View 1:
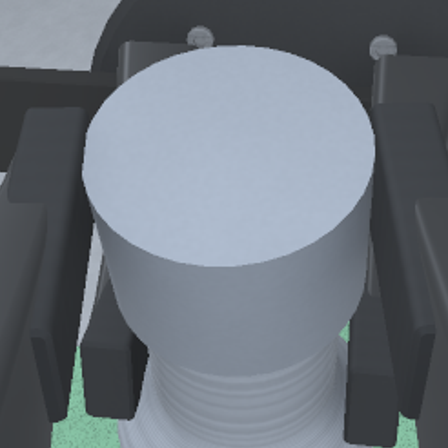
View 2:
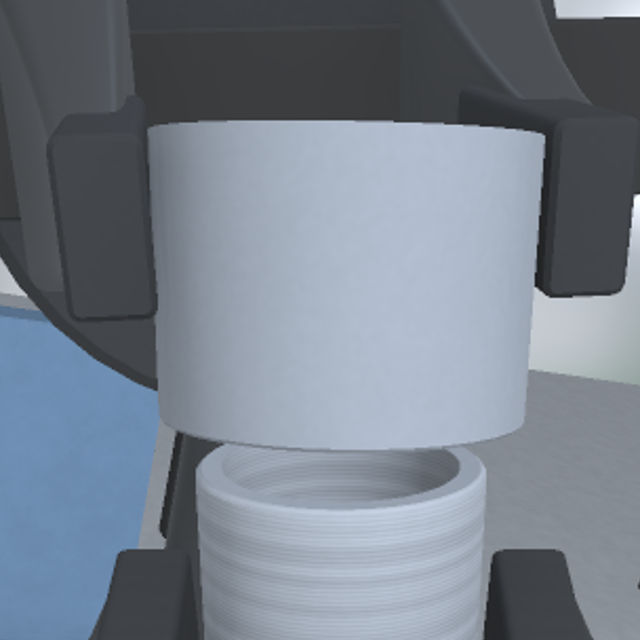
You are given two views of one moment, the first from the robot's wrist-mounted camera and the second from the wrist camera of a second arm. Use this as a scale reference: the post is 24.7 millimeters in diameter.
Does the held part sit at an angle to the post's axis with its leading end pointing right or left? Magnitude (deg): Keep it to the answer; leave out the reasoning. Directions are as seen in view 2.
Left, 1 degree

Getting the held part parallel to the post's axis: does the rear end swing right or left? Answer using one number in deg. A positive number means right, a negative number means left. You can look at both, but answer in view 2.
-1

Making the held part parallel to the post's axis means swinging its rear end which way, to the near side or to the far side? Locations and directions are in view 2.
Near side

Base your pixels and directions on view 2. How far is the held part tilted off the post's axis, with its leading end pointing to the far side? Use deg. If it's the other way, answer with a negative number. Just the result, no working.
-5
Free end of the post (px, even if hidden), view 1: (240, 283)
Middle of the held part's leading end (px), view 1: (238, 264)
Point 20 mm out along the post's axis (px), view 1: (234, 168)
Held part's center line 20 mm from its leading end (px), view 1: (227, 155)
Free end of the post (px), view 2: (341, 463)
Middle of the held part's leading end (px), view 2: (341, 416)
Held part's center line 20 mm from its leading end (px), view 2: (346, 156)
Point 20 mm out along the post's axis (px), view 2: (341, 211)
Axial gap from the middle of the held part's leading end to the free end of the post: 4 mm
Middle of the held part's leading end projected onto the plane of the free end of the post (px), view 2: (341, 462)
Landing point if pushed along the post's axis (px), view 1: (239, 284)
